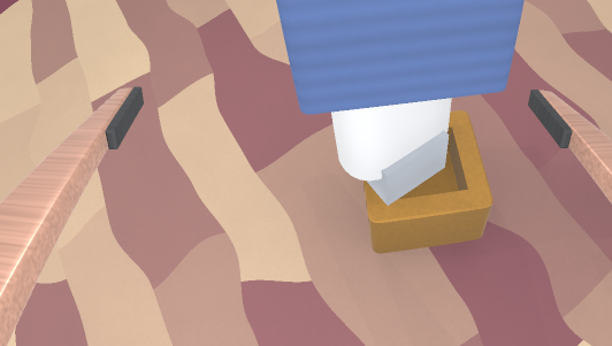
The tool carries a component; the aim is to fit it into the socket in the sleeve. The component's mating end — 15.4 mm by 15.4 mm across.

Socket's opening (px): (422, 162)
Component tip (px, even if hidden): (394, 164)
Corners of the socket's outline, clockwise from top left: (379, 136), (452, 126), (468, 189), (389, 200)
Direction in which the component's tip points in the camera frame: [0.03, 0.66, 0.75]
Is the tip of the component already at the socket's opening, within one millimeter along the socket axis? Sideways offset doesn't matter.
Yes
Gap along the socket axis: 0.01 cm
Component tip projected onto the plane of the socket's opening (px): (394, 164)
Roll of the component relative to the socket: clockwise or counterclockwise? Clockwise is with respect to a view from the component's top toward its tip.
Counterclockwise
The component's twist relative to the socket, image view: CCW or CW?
CCW
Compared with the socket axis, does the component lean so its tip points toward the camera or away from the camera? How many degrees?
0 deg
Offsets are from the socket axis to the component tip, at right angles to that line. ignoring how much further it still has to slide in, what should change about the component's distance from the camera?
make it farther
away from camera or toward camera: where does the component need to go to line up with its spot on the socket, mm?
away from camera, 0.8 mm
